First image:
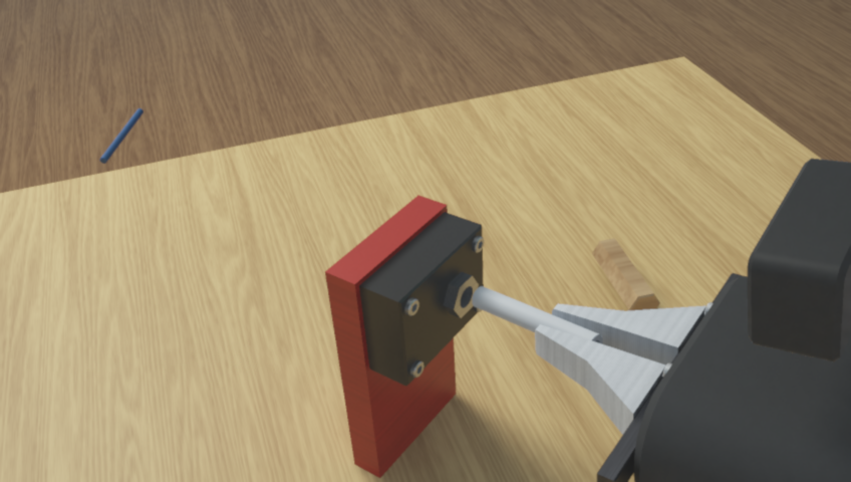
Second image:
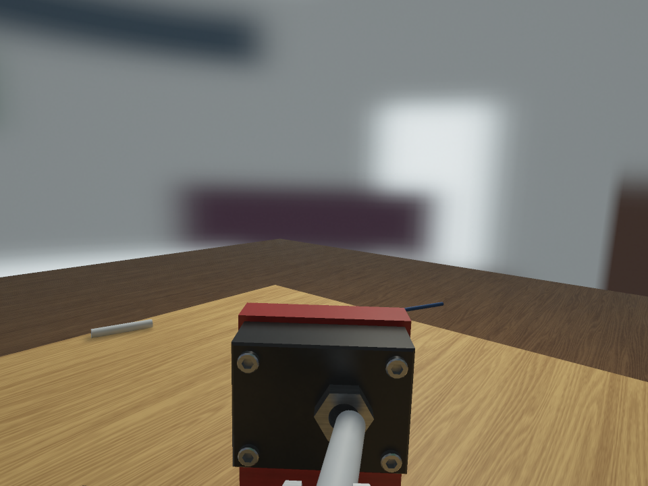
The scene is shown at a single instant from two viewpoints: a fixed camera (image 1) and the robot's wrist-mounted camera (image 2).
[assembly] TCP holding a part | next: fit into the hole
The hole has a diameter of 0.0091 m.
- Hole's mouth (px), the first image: [466, 297]
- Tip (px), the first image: [479, 296]
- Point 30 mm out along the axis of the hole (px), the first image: [534, 324]
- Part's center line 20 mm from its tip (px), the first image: [519, 313]
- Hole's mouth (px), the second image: [343, 418]
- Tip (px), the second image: [350, 425]
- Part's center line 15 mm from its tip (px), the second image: [343, 455]
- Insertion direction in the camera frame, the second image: [0.02, -0.16, 0.99]
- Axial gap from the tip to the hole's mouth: 5 mm
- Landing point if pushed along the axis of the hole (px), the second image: [349, 414]
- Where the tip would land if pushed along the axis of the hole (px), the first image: [468, 292]
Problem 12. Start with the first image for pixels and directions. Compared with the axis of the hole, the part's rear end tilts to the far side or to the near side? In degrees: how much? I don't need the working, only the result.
Near side, 11°
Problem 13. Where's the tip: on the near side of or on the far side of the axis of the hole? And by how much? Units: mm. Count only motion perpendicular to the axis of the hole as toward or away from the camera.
0 mm
